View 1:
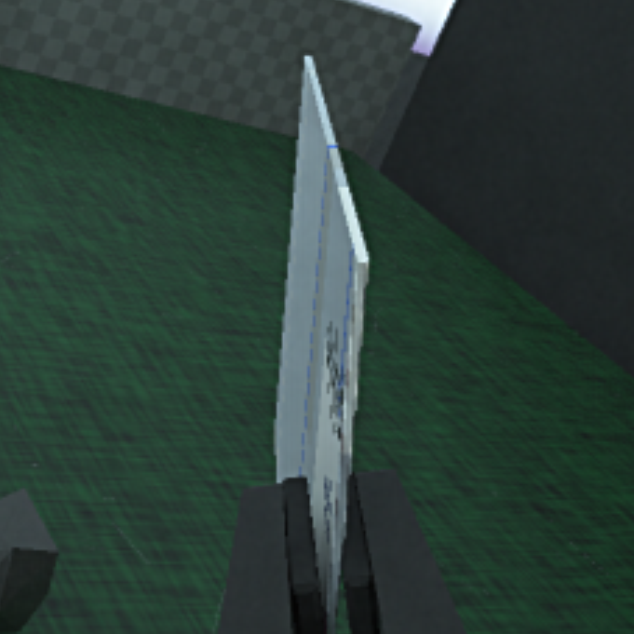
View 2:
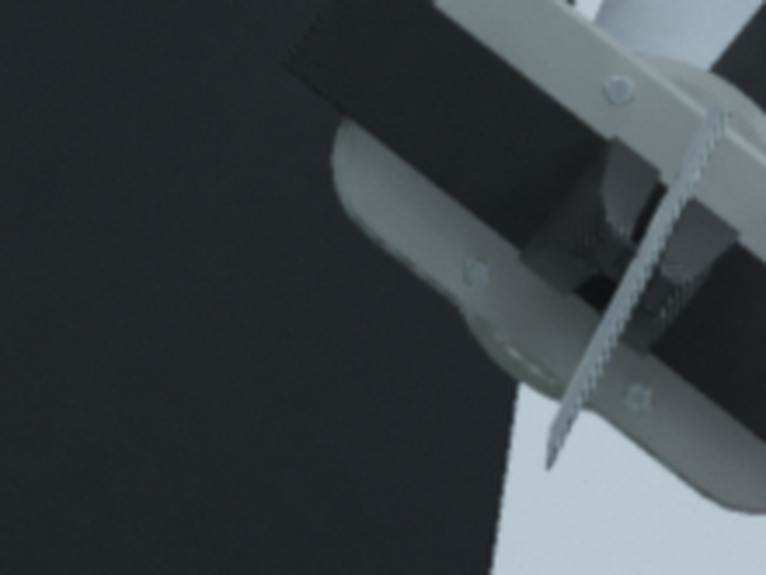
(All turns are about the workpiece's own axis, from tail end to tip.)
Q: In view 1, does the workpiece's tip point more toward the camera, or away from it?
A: away
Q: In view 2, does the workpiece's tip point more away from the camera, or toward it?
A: toward
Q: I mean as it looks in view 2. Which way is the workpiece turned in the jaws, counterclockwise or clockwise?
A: counterclockwise
